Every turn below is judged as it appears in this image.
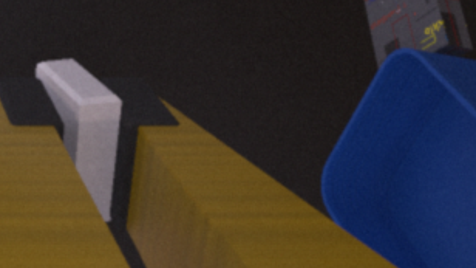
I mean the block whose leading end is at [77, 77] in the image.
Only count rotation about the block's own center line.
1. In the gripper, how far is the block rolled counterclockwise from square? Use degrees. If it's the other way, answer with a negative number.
+12
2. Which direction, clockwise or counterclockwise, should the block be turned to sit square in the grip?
Clockwise
